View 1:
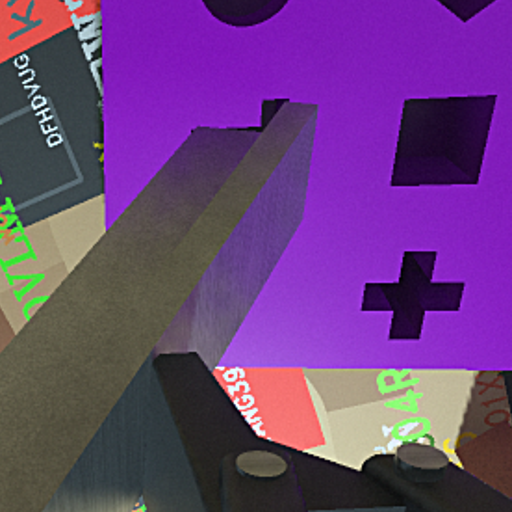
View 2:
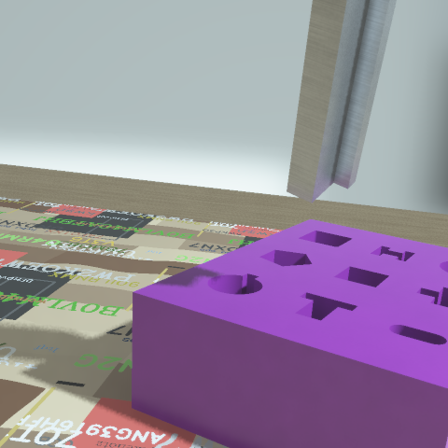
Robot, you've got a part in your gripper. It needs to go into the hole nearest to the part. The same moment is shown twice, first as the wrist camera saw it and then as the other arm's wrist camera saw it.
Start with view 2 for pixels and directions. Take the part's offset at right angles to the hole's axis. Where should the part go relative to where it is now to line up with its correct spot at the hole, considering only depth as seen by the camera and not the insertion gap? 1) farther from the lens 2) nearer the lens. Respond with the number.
2
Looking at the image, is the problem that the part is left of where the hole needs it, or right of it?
It's left of it.
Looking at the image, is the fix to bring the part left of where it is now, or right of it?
The fix is to bring it right.
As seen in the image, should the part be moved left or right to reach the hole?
Right
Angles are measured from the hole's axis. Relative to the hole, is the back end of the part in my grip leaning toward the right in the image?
Yes
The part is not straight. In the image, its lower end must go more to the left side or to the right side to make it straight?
right
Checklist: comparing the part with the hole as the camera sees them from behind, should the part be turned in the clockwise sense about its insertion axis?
No
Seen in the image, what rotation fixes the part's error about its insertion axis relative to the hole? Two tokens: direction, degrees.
anticlockwise 2
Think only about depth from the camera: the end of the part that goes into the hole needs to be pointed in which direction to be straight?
Toward the camera
